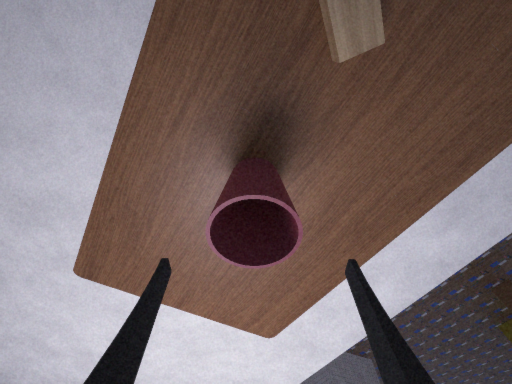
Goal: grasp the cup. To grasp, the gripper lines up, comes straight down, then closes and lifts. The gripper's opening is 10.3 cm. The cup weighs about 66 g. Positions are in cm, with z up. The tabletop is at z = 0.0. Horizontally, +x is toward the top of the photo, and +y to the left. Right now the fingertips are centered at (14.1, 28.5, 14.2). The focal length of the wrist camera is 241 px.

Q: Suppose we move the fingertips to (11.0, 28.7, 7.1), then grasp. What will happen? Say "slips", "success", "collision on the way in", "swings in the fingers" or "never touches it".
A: success

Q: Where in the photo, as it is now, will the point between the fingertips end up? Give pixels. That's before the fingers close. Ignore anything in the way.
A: (254, 227)

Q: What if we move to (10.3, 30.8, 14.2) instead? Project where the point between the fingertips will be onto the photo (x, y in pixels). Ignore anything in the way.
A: (223, 304)

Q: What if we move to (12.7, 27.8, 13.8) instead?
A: (268, 274)

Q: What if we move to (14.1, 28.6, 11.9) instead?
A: (256, 237)

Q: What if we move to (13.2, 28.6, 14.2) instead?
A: (255, 275)

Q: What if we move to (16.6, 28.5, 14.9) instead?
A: (258, 242)

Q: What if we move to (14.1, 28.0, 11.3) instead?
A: (265, 232)

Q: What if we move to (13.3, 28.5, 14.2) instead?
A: (258, 274)

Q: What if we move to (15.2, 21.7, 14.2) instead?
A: (380, 250)
